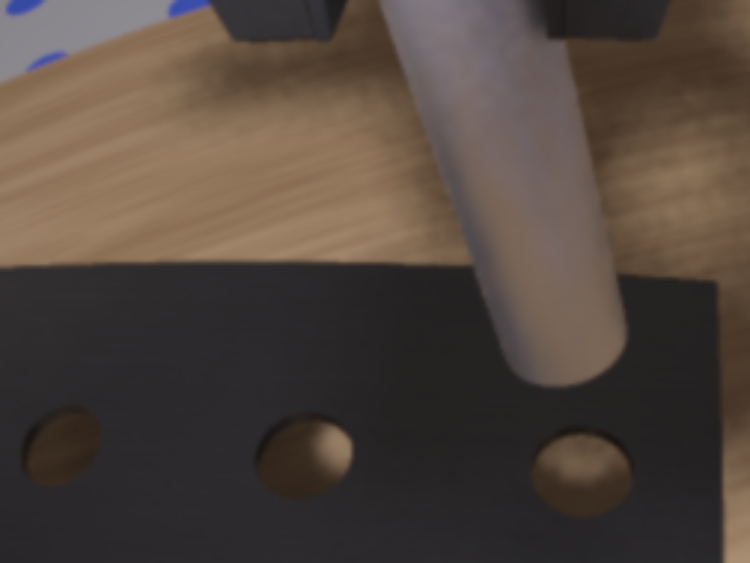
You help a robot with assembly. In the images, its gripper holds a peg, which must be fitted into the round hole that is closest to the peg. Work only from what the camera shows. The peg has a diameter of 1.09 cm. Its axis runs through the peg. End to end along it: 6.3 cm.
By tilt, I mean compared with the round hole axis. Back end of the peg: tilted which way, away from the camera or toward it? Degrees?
Away from the camera, 7°
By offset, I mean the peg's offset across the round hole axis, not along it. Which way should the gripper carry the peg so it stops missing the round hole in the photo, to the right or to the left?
It should carry it to the right.
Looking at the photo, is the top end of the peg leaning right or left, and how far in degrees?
Left, 13°
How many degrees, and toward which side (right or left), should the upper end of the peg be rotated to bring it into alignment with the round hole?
13° to the right
